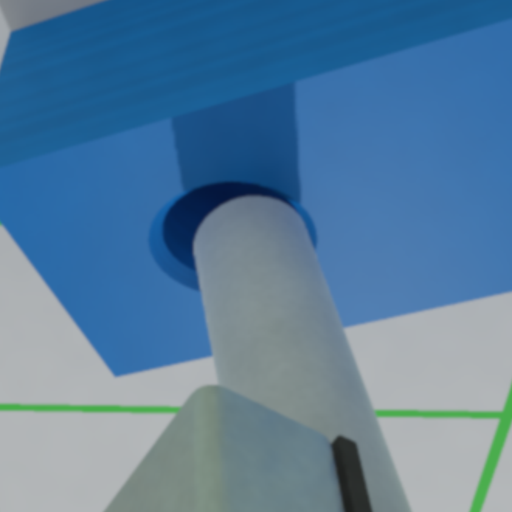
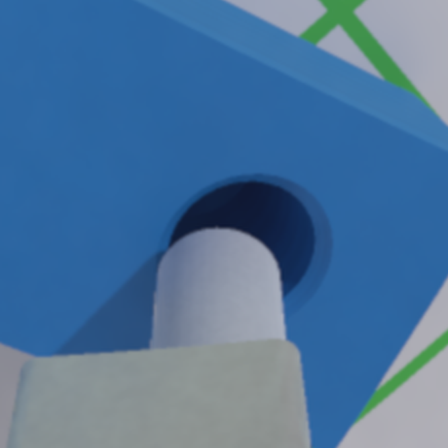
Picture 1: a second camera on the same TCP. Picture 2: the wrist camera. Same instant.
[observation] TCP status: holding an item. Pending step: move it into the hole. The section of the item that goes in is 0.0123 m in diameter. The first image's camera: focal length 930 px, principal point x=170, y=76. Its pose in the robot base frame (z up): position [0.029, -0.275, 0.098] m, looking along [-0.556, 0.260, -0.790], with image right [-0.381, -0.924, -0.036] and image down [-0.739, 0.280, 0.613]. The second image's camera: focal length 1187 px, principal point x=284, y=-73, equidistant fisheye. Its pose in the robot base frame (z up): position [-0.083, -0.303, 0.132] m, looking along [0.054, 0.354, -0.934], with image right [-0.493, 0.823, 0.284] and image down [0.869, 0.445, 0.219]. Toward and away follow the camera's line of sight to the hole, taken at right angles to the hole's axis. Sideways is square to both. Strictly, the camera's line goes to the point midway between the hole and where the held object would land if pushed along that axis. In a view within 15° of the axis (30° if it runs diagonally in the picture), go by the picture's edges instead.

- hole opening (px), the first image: x=232, y=241
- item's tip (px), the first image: x=249, y=239
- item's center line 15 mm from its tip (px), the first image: x=275, y=335
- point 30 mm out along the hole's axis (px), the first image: x=237, y=502
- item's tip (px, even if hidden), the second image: x=218, y=276
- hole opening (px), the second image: x=245, y=256
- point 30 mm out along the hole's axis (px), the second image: x=339, y=424
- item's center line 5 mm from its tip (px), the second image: x=218, y=303
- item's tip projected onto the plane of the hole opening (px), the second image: x=212, y=265
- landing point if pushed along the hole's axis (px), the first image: x=248, y=222

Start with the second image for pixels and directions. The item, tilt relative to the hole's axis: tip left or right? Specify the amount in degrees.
12.9° right

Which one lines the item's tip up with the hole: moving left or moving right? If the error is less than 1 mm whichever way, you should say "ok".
right

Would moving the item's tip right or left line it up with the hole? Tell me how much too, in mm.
3.5 mm right
